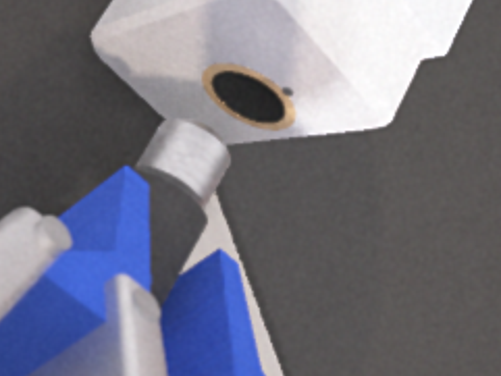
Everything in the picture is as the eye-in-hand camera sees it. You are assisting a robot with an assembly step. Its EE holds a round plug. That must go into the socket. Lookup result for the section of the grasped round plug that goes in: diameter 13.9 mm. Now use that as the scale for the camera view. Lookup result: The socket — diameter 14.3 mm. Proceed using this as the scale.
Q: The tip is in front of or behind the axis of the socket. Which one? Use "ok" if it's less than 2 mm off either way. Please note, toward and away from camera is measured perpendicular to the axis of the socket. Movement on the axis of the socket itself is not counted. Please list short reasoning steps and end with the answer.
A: Tip at (200, 135), socket at (248, 97)
Gap along the axis ≈ 8.6 mm
Pushed straight in, it lands at (222, 97)
Its miss has a component of 12.8 px away from the viewer
Scale that way ≈ 2.76 px/mm
Offset = 12.8 / 2.76 = 4.6 mm
Final answer: behind

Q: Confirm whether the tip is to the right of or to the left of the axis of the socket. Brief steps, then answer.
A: Tip at (200, 135), socket at (248, 97)
Gap along the axis ≈ 8.6 mm
Pushed straight in, it lands at (222, 97)
Its miss has a component of 22.5 px to the left
Scale that way ≈ 5.67 px/mm
Offset = 22.5 / 5.67 = 4.0 mm
Final answer: left
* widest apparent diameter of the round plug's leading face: 55 px
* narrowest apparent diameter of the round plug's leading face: 24 px
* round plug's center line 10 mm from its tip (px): (173, 181)
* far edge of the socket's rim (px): (238, 114)
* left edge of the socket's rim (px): (212, 77)
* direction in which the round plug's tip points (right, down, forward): [0.48, -0.81, 0.34]
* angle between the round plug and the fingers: 42°
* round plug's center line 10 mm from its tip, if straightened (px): (173, 181)
